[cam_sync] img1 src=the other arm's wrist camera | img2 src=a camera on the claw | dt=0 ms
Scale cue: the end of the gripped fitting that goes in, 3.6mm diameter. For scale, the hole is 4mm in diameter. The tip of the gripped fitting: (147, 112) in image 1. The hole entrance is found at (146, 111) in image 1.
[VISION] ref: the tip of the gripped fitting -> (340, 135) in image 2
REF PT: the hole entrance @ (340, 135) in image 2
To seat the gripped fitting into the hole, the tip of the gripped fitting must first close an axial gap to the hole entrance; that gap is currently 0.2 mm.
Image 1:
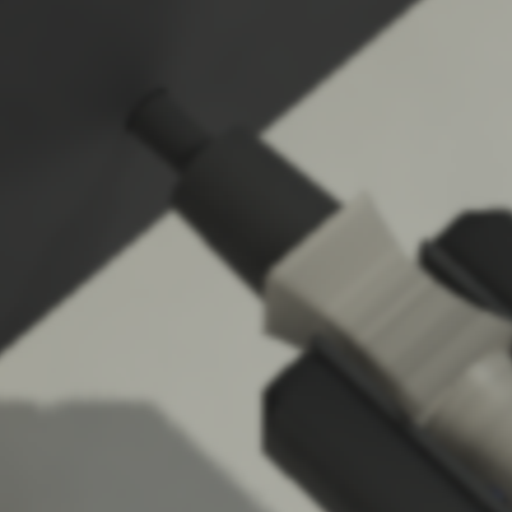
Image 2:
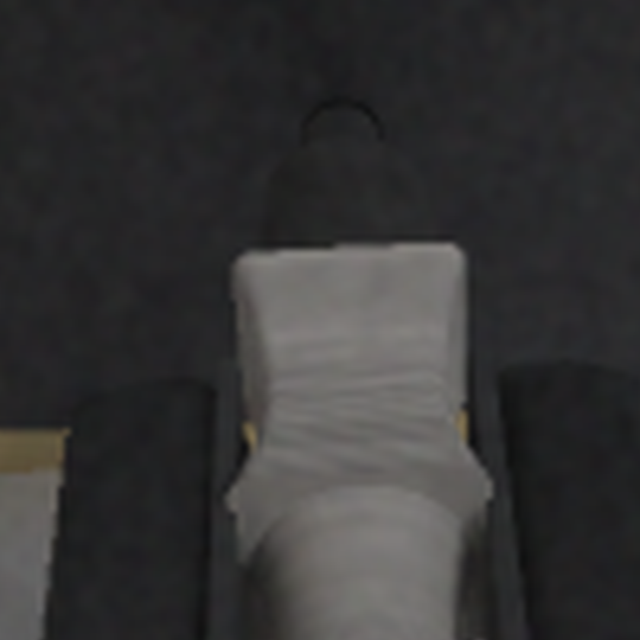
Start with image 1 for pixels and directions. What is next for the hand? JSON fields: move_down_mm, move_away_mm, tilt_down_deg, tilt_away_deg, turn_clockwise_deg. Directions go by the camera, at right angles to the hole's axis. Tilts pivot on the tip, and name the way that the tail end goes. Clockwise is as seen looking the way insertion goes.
{"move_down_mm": 0.0, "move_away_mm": 0.1, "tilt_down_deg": 0, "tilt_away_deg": 0, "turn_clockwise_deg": 0}

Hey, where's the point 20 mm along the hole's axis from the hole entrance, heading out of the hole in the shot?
(353, 301)

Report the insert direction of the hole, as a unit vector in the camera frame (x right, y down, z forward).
[-0.69, -0.65, 0.32]

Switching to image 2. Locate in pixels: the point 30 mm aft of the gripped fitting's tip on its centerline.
(363, 570)

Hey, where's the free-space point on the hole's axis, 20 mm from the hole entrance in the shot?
(351, 398)

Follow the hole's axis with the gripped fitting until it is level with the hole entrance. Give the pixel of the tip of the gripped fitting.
(340, 133)

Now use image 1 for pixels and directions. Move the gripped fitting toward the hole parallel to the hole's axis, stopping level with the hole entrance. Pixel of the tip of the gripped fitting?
(146, 110)
